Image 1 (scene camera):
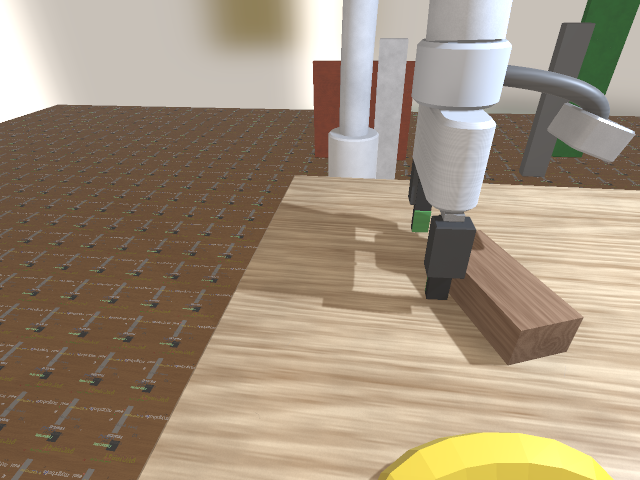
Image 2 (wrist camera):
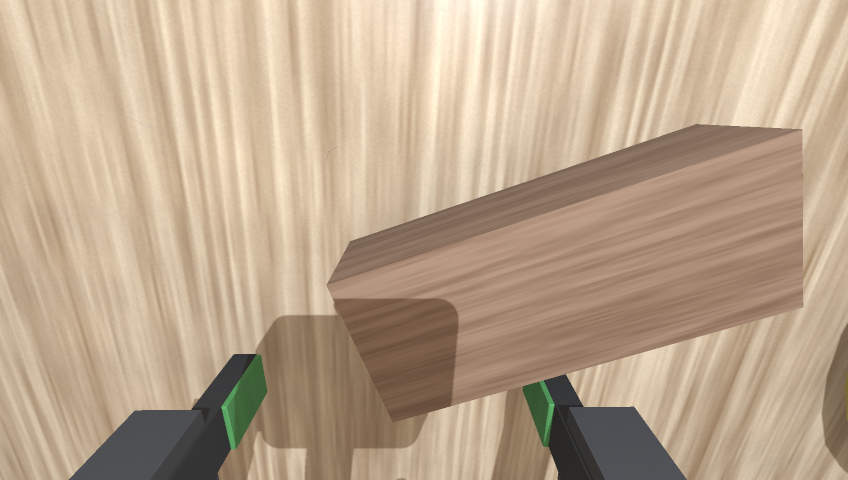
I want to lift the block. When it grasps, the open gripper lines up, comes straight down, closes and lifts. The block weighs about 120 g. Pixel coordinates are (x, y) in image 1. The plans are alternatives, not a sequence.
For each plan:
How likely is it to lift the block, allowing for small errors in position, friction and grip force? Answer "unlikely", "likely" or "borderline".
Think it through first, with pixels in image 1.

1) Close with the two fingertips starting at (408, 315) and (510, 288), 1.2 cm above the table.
Way in: a finger hits the block at (512, 261).
Answer: unlikely

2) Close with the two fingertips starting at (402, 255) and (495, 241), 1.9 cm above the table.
Way in: clear.
The fingers overlap it by 1.6 cm from their tips.
Width at the pads: 4.8 cm
Once gripped, the pads press on it head-on.
Weight: about 120 g
Center of mass: (492, 287), 5.7 cm horizontally from the middle of where it's gripped
The pads can hold that.
Answer: likely

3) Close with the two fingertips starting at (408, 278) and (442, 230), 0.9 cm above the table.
Way in: clear.
The fingers overlap it by 2.5 cm from their tips.
They only catch its edge, so the first finger pushes it aside.
Answer: unlikely

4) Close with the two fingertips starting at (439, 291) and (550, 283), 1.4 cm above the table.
Way in: clear.
The fingers overlap it by 2.1 cm from their tips.
Width at the pads: 5.0 cm
Once gripped, the pads press on it about 5° from head-on.
Weight: about 120 g
Center of mass: (492, 287), 0.4 cm horizontally from the middle of where it's gripped
The pads can hold that.
Answer: likely

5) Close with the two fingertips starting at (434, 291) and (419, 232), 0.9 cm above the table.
Way in: clear.
The fingers overlap it by 2.5 cm from their tips.
They meet a corner or a slope.
That's too steep for friction to hold.
Answer: unlikely
